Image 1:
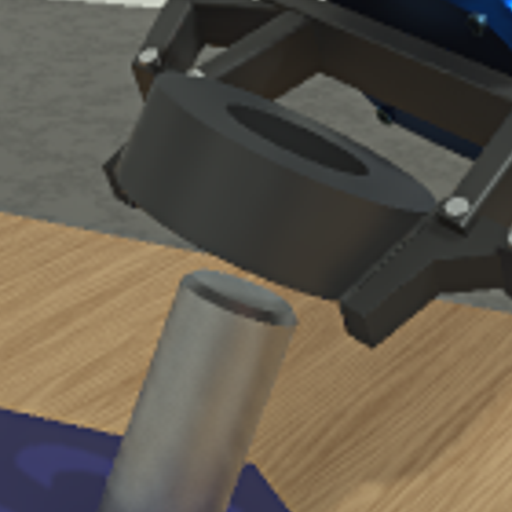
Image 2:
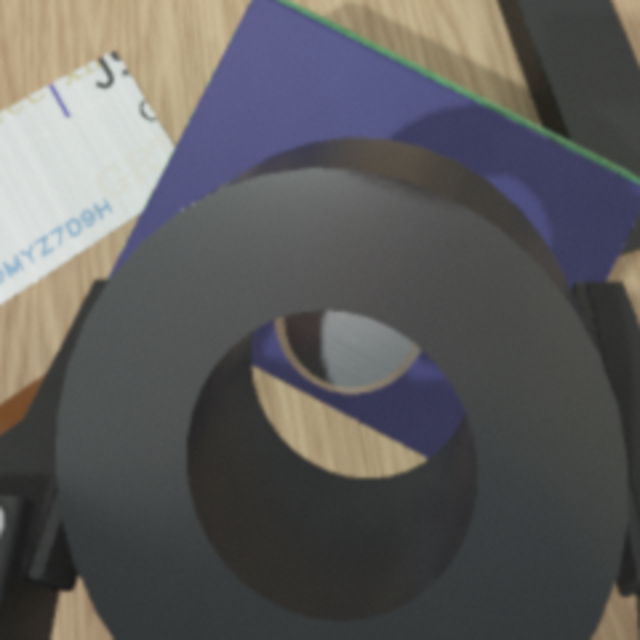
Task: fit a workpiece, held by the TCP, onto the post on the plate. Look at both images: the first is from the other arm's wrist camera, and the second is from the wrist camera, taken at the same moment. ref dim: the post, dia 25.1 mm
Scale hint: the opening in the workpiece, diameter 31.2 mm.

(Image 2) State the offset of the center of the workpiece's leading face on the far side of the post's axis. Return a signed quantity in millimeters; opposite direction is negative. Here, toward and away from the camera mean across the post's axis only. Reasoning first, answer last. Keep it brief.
Image 2: leading end at (360, 359), post at (350, 319)
Image 1: leading end at (255, 231), post at (243, 290)
Let g be the gap along the axis, d the offset away from image 2's camera, and s the offset to the right in image 2
s ≈ 2.5 mm
In image 2 it looks 4.6 mm out along the axis: 0.43 g + 0.9 d - 0.02 s = 4.6
In image 1 it looks 12.0 mm out along the axis: 0.98 g + 0.15 d + 0.16 s = 12.0
Solving: g = 11.9 mm, d = -0.5 mm
Answer: -0.5

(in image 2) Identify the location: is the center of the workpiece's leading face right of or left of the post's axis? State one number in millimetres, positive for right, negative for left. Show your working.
Leading end at (360, 359), post at (350, 319)
Gap along the axis ≈ 11.9 mm
Pushed straight on, it lands at (366, 318)
Its miss has a component of 15.7 px right
Scale that way ≈ 6.33 px/mm
Offset = 15.7 / 6.33 = 2.5 mm
Answer: +2.5

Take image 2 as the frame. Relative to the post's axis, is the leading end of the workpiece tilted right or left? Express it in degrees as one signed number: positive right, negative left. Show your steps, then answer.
Leading end at (360, 359)
20 mm back along its center line: (329, 460)
If it were straight, that would be at (346, 463)
The difference has a component of 17.2 px left
At about 9.47 px/mm, that's 17.2 / 9.47 = 1.8 mm
Its tail end leans asin(1.8 / 20) = 5° that way, so its leading end points right
Answer: +5
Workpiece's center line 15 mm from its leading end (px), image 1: (286, 164)
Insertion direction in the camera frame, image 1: [-0.37, 0.92, 0.10]
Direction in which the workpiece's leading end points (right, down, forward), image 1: [-0.43, 0.89, 0.16]
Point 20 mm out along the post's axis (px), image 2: (335, 395)
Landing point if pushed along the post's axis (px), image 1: (234, 285)

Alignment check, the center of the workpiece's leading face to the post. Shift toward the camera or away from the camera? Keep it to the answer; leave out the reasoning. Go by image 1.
Toward

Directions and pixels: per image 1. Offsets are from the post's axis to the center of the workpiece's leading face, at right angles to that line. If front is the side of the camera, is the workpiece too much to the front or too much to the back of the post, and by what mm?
Too much to the back, 1.5 mm.

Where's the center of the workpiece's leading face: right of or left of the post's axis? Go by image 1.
Left

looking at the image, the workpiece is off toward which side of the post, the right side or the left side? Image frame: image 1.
the left side
